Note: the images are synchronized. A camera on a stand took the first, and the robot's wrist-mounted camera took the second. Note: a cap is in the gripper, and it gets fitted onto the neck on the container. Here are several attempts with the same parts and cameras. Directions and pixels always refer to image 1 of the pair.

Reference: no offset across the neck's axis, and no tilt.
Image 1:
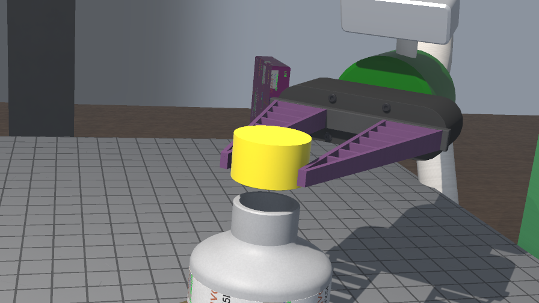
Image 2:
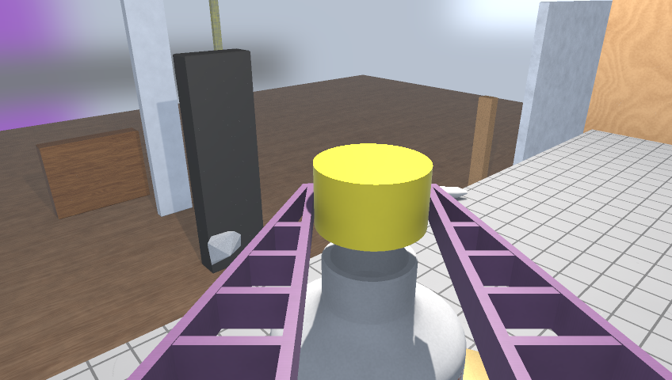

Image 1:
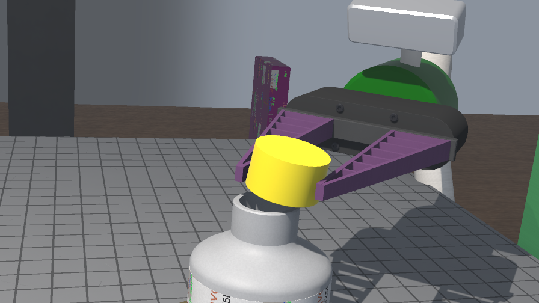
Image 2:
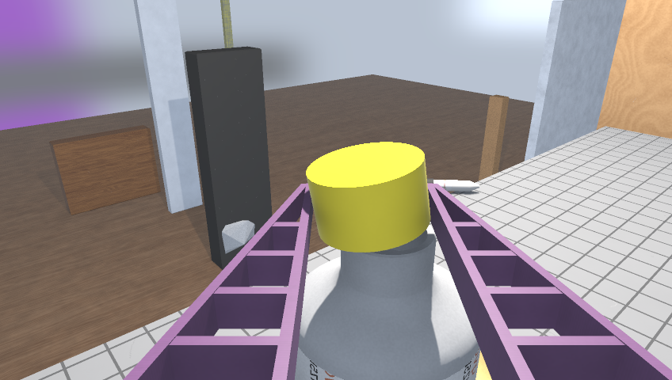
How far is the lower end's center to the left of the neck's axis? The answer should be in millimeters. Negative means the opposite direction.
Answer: -6.7
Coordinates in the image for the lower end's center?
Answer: [282, 190]
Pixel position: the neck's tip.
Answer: [266, 202]

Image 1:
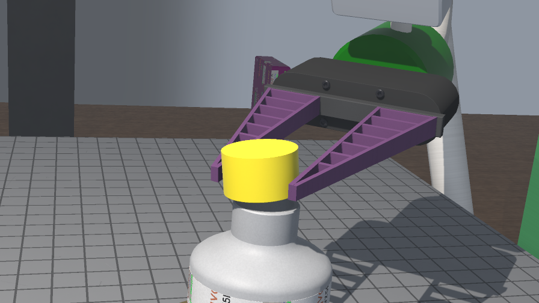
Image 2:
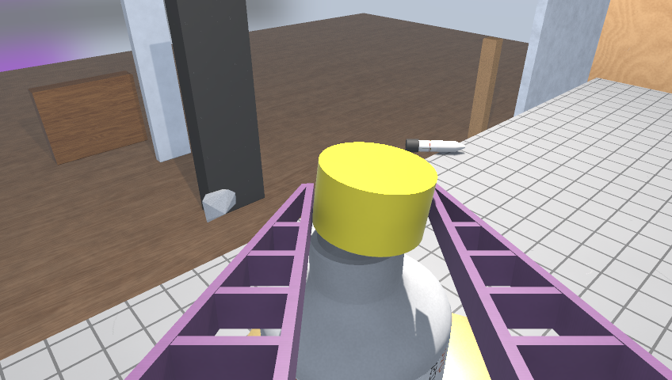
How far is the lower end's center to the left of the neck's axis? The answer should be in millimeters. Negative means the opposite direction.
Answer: 2.8
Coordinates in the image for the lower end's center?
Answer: [261, 190]
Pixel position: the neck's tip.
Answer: [266, 202]

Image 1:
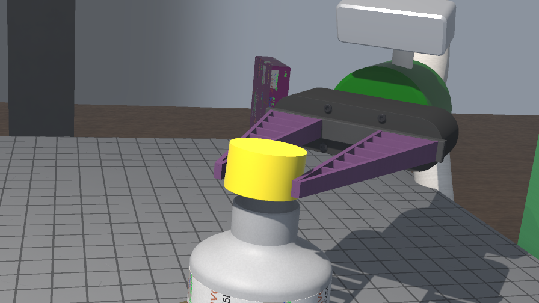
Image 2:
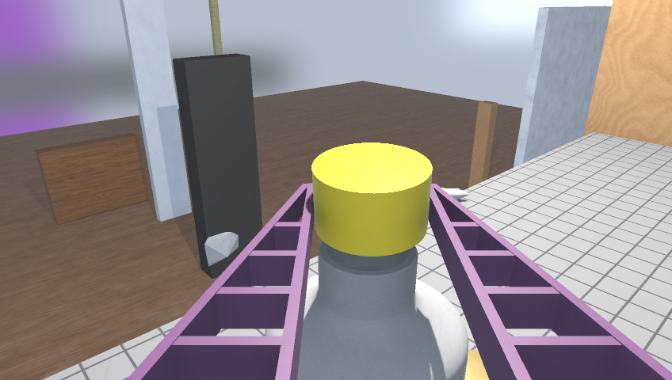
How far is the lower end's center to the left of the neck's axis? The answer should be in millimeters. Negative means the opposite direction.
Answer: 2.6
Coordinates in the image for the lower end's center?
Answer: [262, 190]
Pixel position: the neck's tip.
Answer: [266, 202]

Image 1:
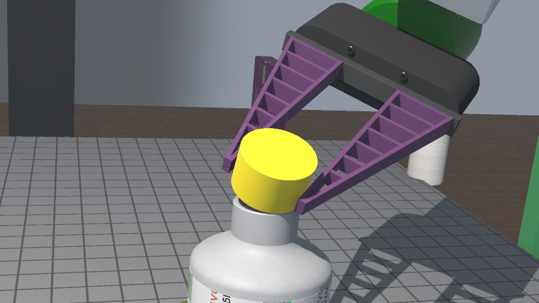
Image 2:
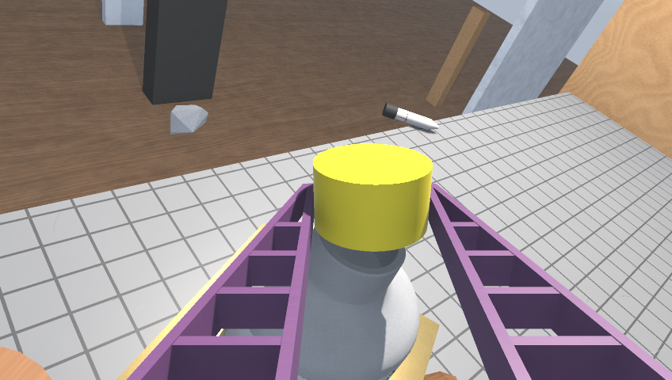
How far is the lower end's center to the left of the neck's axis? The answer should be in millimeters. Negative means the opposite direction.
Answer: -0.2
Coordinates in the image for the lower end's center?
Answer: [268, 186]
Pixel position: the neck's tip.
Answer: [266, 202]
